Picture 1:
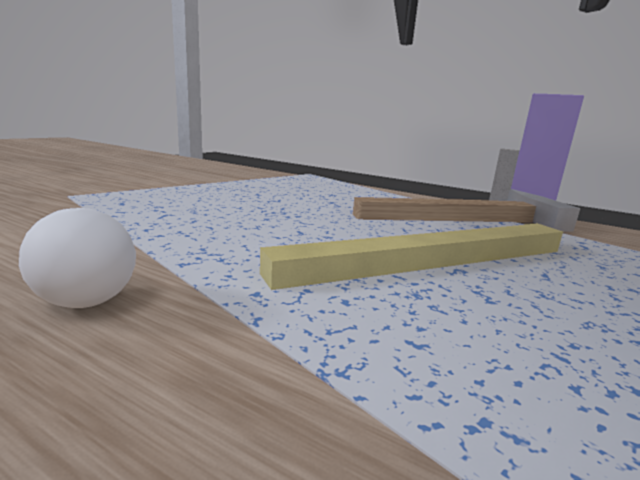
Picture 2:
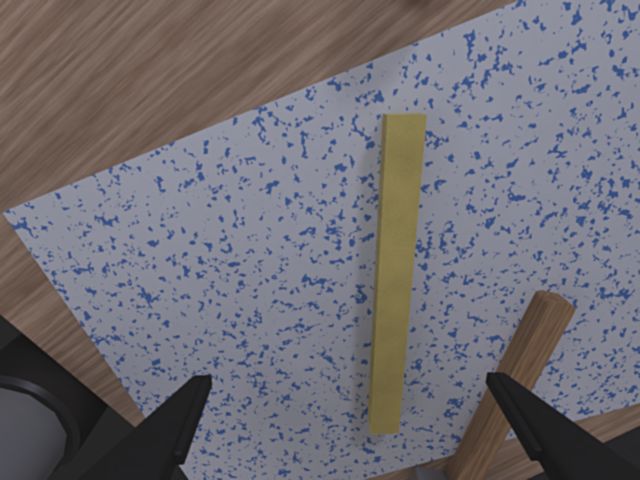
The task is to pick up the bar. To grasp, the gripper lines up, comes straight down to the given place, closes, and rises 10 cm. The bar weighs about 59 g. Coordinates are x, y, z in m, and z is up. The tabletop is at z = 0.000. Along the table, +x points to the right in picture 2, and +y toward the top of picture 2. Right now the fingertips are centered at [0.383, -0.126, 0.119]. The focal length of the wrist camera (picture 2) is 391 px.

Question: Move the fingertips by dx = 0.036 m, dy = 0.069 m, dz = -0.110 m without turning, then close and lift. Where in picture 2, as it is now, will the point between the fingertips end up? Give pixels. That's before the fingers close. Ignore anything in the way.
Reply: [405, 129]

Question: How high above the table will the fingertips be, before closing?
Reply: 0.010 m

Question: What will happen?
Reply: It's held firmly, and lifts cleanly.

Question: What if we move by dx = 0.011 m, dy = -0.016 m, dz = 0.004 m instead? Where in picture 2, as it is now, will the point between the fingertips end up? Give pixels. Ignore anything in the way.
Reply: [381, 424]

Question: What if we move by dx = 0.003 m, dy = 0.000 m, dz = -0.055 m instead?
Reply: [346, 295]

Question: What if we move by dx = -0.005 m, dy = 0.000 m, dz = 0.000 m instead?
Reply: [334, 377]

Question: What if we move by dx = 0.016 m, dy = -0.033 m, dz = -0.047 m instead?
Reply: [373, 367]
